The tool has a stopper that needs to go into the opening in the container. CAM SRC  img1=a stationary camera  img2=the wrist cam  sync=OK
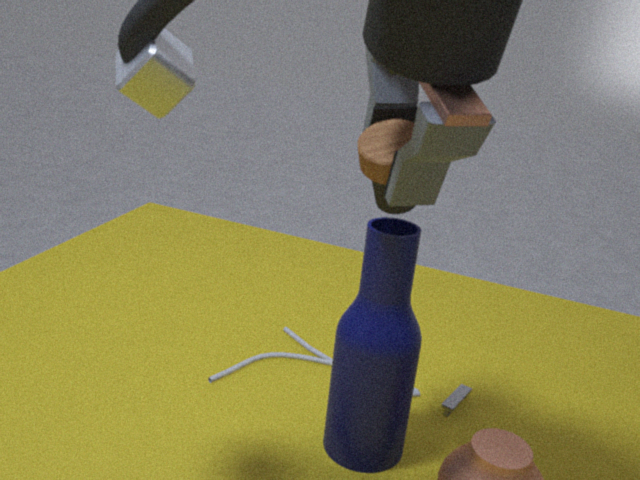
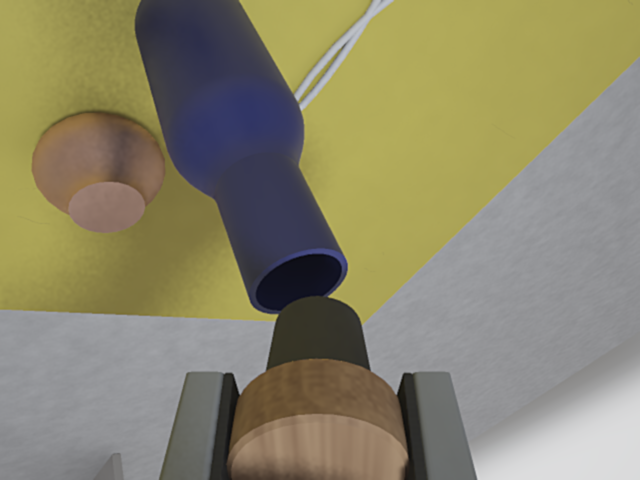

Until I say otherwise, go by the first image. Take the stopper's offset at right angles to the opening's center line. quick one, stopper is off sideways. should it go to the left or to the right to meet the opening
to the right

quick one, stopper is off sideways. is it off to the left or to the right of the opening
to the left

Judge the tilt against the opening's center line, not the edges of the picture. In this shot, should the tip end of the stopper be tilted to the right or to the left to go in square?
It should be tilted to the left.

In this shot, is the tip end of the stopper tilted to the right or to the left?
It's tilted to the right.

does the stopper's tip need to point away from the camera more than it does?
no

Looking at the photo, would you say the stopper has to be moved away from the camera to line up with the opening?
Yes

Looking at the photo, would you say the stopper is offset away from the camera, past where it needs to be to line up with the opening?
No
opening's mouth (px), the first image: (394, 226)
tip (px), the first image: (396, 199)
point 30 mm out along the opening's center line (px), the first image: (402, 173)
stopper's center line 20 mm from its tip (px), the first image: (395, 171)
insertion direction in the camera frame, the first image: [-0.10, 0.92, 0.37]
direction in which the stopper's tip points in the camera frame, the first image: [0.12, 0.69, 0.72]
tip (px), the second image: (318, 329)
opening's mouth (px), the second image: (299, 283)
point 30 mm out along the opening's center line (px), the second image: (340, 379)
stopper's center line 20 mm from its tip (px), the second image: (318, 392)
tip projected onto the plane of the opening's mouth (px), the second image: (298, 282)
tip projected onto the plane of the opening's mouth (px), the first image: (392, 227)

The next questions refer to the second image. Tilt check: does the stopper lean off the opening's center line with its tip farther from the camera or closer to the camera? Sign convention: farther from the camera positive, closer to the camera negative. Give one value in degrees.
+22

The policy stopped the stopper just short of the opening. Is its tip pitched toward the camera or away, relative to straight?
Its tip is pitched away from the camera.

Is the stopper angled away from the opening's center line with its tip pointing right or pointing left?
right

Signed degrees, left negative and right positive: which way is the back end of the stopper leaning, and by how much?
-16°

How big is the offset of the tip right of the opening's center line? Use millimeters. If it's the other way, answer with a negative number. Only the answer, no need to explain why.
-0.3

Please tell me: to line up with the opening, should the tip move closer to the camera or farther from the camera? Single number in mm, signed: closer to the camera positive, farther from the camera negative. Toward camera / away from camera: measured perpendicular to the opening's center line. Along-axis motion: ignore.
-1.1
